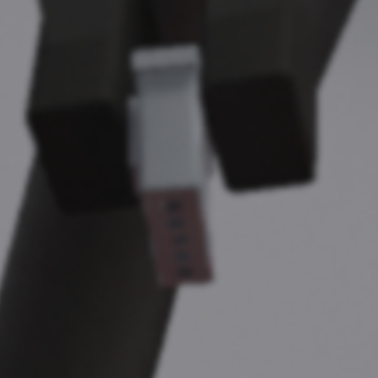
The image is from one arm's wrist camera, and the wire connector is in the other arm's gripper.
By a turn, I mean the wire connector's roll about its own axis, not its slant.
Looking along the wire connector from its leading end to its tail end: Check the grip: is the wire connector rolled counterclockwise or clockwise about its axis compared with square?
Clockwise
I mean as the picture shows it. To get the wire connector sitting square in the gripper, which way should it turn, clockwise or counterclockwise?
Counterclockwise
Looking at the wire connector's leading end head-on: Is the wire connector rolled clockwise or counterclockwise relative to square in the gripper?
Clockwise
